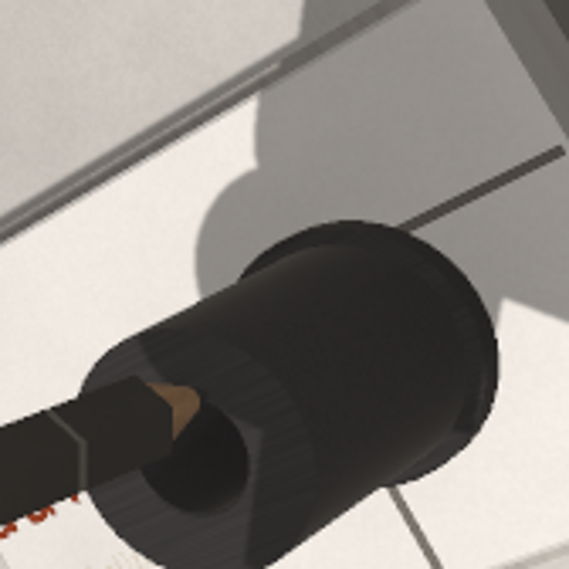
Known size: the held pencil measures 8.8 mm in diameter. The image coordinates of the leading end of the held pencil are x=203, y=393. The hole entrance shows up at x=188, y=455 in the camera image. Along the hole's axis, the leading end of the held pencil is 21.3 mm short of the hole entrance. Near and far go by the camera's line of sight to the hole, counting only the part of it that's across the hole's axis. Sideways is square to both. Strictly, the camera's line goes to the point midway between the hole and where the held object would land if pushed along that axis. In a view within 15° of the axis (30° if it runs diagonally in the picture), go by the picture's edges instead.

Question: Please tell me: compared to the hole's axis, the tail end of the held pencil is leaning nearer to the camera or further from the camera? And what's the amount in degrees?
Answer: further, 4°
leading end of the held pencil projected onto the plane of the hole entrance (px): x=308, y=334

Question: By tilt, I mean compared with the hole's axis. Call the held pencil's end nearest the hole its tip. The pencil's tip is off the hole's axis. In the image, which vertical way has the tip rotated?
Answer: Down

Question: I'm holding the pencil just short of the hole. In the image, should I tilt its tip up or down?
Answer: Up
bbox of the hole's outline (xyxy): [133, 396, 247, 514]
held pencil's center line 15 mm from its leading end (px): x=105, y=433
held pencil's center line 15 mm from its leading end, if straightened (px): x=120, y=441

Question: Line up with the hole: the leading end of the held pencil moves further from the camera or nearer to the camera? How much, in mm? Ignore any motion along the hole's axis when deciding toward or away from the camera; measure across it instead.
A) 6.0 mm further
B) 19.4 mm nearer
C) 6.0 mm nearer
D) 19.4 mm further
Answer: D
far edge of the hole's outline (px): x=144, y=481
